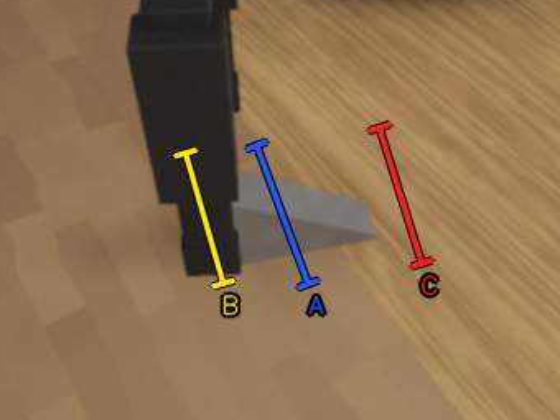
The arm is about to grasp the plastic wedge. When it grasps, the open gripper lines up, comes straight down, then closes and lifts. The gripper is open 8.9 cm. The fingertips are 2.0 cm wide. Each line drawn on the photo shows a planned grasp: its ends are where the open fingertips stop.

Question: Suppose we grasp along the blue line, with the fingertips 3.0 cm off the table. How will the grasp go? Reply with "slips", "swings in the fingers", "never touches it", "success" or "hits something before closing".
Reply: success
